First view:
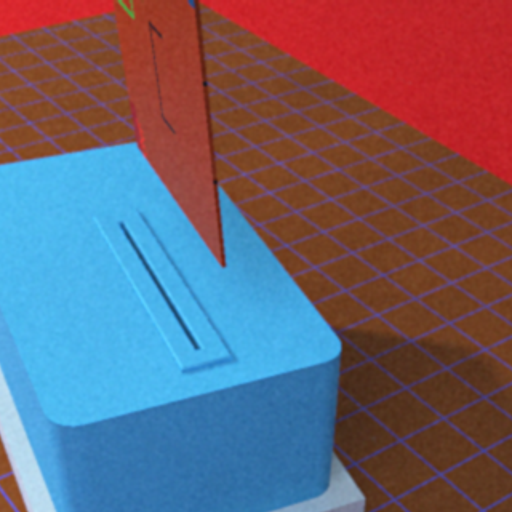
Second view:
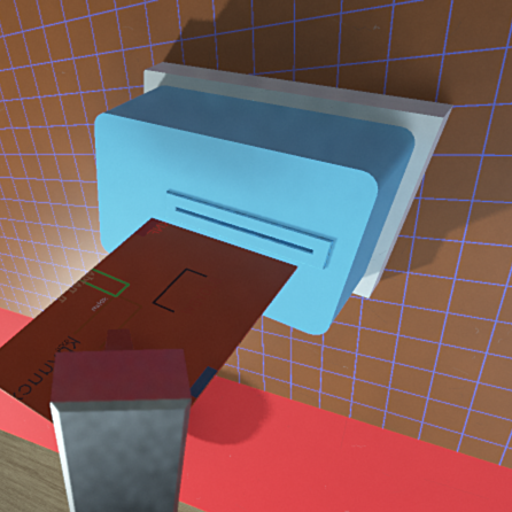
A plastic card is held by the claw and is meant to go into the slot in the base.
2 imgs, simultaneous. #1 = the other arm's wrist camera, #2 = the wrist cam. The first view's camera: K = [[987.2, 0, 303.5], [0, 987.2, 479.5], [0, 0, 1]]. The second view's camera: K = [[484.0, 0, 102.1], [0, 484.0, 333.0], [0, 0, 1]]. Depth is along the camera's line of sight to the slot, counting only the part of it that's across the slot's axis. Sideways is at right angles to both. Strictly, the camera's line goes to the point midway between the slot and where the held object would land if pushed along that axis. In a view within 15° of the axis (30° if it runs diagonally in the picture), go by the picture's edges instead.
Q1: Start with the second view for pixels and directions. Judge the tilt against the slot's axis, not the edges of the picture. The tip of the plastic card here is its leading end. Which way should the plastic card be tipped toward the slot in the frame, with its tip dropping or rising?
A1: dropping
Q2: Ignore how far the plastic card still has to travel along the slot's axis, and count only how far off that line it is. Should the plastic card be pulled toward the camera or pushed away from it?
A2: pushed
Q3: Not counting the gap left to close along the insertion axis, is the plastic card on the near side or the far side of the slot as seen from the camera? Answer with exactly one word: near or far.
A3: near
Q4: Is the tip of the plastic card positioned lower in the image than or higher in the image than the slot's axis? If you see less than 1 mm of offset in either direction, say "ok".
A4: Higher
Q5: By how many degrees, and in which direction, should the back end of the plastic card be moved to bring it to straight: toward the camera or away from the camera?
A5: 4°, toward the camera
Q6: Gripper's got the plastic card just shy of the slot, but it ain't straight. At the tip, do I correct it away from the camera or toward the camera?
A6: Away
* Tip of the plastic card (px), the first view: (178, 202)
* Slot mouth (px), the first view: (157, 280)
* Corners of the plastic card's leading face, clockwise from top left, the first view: (138, 149), (142, 148), (224, 264), (219, 265)
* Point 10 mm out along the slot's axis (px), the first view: (154, 242)
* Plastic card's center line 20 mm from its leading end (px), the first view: (166, 114)
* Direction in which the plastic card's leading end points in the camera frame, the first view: [0.03, 0.68, 0.73]
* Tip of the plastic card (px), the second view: (219, 240)
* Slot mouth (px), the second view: (239, 228)
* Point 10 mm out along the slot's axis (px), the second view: (225, 240)
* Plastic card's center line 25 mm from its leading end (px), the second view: (179, 281)
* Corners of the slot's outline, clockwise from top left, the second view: (178, 207), (310, 249), (309, 252), (177, 210)
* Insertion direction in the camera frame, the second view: [0.62, -0.55, 0.56]
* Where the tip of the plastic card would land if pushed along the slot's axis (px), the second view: (245, 216)
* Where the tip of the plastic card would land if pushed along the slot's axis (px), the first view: (182, 279)
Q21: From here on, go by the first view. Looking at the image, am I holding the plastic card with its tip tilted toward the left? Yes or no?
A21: No
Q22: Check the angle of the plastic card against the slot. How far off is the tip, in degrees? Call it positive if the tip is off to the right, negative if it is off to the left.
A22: +4°
